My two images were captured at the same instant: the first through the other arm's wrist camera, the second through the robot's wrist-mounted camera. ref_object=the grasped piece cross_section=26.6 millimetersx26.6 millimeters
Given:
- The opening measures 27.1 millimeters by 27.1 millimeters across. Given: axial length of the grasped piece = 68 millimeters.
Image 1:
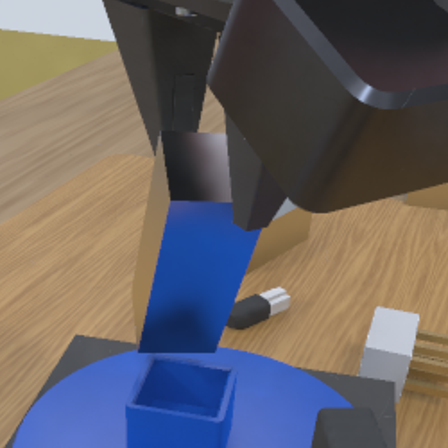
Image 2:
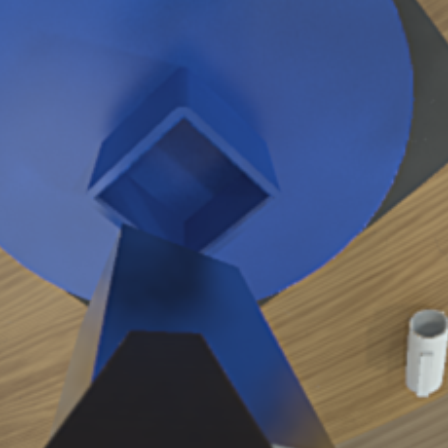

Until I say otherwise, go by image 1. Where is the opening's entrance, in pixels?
(183, 385)
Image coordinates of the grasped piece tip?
(172, 321)
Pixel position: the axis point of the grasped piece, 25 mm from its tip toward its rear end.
(185, 273)
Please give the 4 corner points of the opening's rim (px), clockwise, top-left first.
(154, 357), (229, 369), (215, 416), (133, 402)
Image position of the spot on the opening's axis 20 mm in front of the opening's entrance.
(185, 335)
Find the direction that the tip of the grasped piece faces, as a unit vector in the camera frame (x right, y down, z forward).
[-0.13, 0.52, 0.84]
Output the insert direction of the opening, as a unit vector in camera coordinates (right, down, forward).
[0.00, 0.80, 0.61]
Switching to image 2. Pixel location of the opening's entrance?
(183, 198)
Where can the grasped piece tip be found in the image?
(157, 300)
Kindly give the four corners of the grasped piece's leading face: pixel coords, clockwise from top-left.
(122, 222), (238, 267), (190, 369), (79, 329)
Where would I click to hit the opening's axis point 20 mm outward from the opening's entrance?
(183, 255)
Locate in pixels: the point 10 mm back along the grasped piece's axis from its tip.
(158, 317)
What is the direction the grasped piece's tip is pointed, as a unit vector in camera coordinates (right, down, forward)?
[-0.08, -0.07, 0.99]
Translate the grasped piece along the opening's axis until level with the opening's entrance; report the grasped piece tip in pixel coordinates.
(160, 258)
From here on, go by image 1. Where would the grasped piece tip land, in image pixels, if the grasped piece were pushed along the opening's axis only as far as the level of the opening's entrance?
(171, 356)
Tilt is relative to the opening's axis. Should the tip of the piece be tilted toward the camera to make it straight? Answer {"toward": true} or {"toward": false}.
{"toward": true}
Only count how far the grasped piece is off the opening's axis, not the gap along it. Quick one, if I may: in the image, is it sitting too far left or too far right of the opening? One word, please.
left
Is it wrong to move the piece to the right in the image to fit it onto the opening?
No
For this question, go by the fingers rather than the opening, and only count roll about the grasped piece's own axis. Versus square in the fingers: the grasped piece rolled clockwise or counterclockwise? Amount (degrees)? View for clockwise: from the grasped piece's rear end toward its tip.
Clockwise, 21°
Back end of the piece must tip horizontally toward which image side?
Left
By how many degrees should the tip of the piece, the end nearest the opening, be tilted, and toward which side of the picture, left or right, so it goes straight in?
9° to the right
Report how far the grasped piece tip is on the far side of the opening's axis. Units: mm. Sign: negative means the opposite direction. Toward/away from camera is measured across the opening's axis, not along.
17.1
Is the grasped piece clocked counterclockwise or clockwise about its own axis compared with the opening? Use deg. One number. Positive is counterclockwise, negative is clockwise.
21
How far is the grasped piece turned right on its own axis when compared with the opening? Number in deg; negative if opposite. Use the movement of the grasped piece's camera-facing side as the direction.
21
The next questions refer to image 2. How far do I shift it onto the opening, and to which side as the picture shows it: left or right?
4.8 mm to the right
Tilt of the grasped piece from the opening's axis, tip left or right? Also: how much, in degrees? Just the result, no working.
Left, 3°
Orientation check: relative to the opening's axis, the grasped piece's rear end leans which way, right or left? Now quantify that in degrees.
Right, 3°
